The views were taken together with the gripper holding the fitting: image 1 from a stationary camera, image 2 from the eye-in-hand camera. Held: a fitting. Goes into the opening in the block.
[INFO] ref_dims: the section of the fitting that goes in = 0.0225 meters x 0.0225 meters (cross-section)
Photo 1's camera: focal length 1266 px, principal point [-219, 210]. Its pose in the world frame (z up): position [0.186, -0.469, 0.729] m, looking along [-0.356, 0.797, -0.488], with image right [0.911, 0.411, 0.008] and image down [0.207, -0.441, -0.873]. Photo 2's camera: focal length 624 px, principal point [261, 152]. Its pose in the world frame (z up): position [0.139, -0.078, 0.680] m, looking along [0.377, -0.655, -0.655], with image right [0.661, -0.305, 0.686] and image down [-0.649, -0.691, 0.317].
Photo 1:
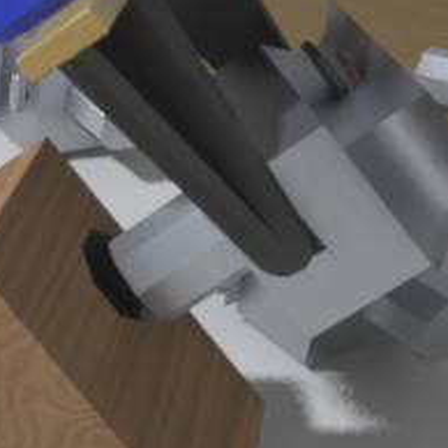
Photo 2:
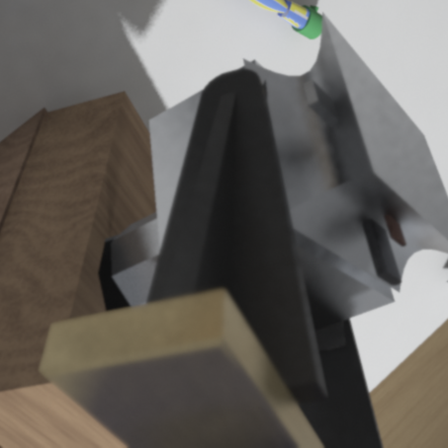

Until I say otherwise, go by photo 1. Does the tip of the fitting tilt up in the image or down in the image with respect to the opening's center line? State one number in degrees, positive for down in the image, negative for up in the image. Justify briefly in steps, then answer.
Tip at [137, 283]
50 mm back along its center line: [319, 162]
If it were straight, that would be at [322, 182]
The difference has a component of 19.2 px up in the image
At about 4.52 px/mm, that's 19.2 / 4.52 = 4.2 mm
Its back end leans asin(4.2 / 50) = 5° that way, so its tip points down in the image
Final answer: 5
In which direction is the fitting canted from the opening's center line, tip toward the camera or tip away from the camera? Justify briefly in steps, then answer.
If it were straight, the fitting would be seen about 65° from end-on
It's seen about 81° from end-on
Its back end leans 81 - 65 = 16° away from the camera, so its tip points toward the camera
Final answer: toward
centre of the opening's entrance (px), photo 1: [117, 274]
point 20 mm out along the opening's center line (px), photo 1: [185, 236]
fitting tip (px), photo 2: [141, 270]
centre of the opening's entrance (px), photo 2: [124, 283]
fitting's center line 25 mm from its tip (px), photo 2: [219, 234]
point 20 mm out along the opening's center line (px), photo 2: [198, 268]
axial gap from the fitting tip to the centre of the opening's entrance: 3.4 mm
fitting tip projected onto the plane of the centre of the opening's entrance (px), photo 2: [129, 273]
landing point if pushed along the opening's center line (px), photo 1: [126, 289]
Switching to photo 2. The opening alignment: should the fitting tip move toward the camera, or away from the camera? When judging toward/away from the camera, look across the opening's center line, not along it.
toward
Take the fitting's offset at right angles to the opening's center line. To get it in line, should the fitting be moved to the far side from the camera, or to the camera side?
To the camera side, 3.5 mm.
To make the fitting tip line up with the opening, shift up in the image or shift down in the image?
down
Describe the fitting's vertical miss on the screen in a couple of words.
Too far up
